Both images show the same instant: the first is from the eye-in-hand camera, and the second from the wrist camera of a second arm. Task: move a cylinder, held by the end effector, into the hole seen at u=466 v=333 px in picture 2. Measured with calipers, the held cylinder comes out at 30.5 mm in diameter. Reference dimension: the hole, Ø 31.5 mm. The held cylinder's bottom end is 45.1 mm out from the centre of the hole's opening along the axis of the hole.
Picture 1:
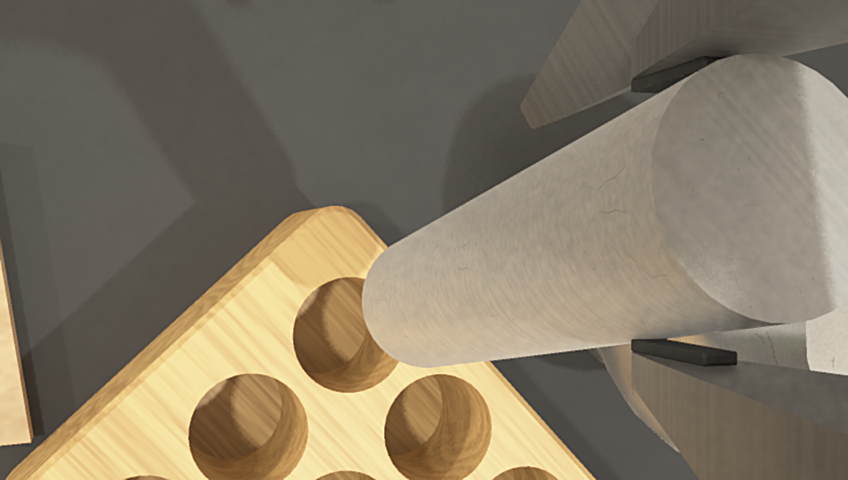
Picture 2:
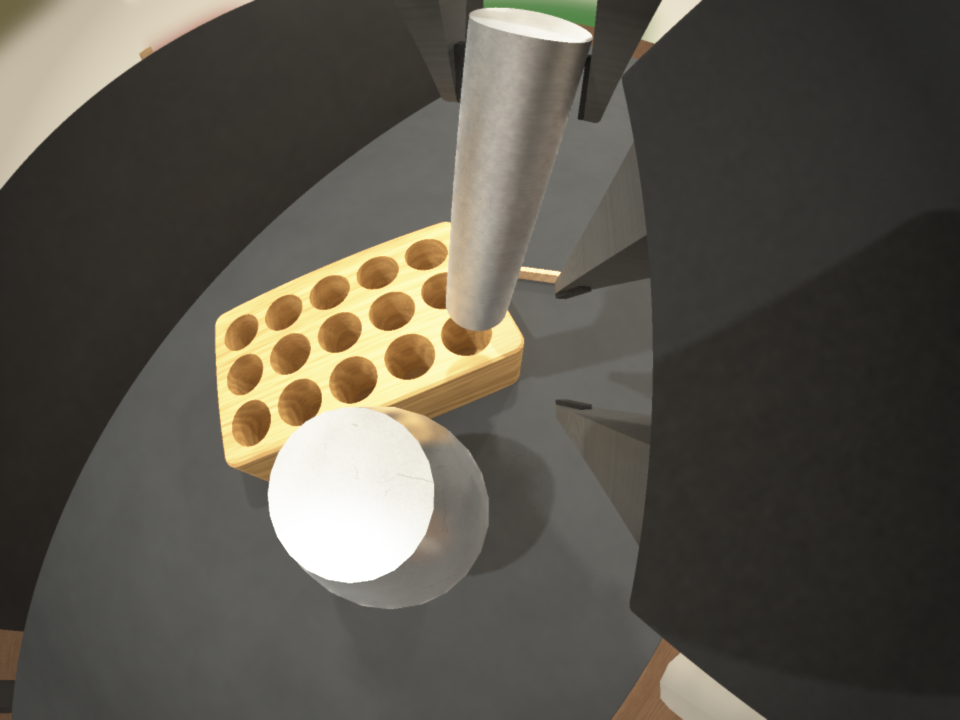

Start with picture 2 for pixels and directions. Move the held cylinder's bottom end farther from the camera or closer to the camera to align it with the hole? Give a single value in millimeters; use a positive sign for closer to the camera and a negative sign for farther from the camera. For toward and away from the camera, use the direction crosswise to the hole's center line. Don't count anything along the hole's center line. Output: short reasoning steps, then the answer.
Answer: Picture 2: tip at (476, 303), hole at (466, 333)
Picture 1: tip at (426, 301), hole at (350, 334)
Let g be the gap along the axis, d the offset away from picture 2's camera, and s the offset to the right in picture 2
s ≈ 7.2 mm
In picture 2 it looks 13.8 mm out along the axis: 0.53 g + 0.85 d - 0.02 s = 13.8
In picture 1 it looks 13.7 mm out along the axis: 0.24 g - 0.69 d - 0.69 s = 13.7
Solving: g = 44.7 mm, d = -11.5 mm
Answer: -11.5

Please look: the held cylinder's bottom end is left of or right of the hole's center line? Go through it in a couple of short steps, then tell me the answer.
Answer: Tip at (476, 303), hole at (466, 333)
Gap along the axis ≈ 45.1 mm
Pushed straight in, it lands at (479, 348)
Its miss has a component of 11.9 px right
Scale that way ≈ 1.67 px/mm
Offset = 11.9 / 1.67 = 7.1 mm
Answer: Right

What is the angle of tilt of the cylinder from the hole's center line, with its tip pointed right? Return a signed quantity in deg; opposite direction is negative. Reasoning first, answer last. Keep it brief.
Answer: Tip at (476, 303)
50 mm back along its center line: (490, 233)
If it were straight, that would be at (471, 228)
The difference has a component of 17.3 px right
At about 2.6 px/mm, that's 17.3 / 2.6 = 6.7 mm
Its back end leans asin(6.7 / 50) = 8° that way, so its tip points left
Answer: -8

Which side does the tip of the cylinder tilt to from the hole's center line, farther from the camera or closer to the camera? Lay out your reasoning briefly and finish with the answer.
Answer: If it were straight, the cylinder would be seen about 36° from end-on
It's seen about 33° from end-on
Its back end leans 36 - 33 = 3° closer to the camera, so its tip points farther from the camera
Answer: Farther
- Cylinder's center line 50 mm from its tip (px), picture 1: (505, 275)
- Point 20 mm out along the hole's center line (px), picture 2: (464, 314)
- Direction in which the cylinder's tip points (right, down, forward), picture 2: [-0.11, 0.41, 0.90]
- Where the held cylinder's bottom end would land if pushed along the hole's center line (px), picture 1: (377, 293)
